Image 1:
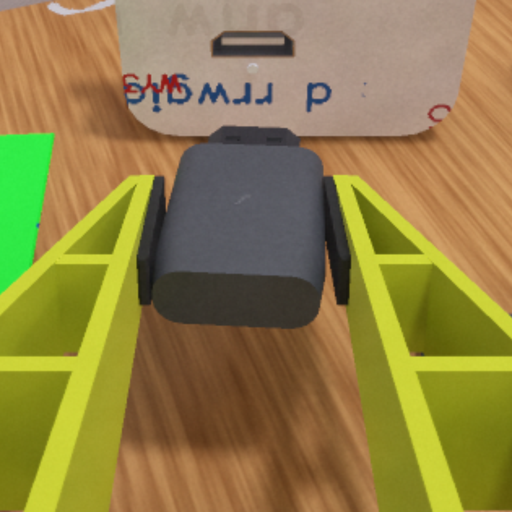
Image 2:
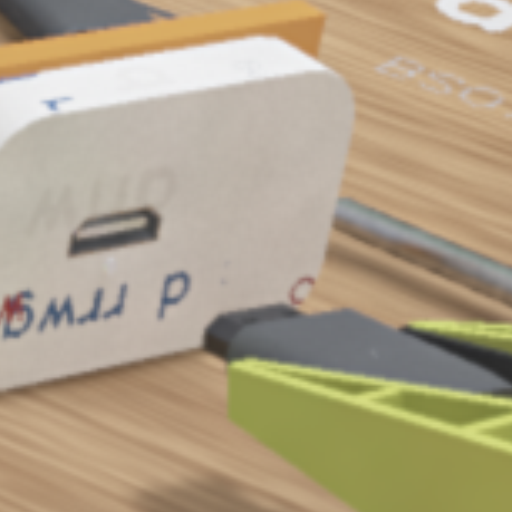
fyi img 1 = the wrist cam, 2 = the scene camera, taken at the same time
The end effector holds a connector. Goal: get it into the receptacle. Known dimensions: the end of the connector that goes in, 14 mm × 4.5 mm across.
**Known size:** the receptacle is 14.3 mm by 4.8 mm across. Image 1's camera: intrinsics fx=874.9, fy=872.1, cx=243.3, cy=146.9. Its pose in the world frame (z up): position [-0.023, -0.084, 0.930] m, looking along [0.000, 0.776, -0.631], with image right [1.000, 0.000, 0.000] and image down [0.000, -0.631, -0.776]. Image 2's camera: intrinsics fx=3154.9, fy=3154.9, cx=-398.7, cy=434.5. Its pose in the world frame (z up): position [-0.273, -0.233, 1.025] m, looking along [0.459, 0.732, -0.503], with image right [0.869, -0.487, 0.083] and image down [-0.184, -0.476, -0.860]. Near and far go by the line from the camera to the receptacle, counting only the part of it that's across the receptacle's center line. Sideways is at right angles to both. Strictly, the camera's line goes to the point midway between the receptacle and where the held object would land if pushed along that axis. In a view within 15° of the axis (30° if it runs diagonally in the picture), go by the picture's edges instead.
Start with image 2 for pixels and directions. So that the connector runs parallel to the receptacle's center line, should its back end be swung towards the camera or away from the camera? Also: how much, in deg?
9° away

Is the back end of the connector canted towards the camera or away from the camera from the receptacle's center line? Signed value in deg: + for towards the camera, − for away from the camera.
9

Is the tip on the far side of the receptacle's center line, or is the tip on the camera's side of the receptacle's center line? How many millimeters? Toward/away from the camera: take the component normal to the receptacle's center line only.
0 mm

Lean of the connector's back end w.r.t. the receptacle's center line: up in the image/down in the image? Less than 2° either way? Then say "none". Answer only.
up

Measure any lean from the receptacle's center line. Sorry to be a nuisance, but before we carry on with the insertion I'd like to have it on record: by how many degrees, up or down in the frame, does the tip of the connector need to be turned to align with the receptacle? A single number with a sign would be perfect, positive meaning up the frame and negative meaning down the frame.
+6°
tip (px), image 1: (254, 138)
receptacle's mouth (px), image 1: (252, 44)
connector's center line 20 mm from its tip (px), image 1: (246, 208)
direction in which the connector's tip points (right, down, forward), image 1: [0.07, -0.48, 0.87]
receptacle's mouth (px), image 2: (115, 230)
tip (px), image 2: (248, 324)
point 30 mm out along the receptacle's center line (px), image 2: (263, 334)
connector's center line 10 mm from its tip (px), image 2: (298, 348)
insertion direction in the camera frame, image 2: [-0.49, -0.48, 0.73]
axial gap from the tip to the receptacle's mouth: 27 mm
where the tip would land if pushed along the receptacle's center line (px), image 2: (116, 231)
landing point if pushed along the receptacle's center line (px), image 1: (253, 44)
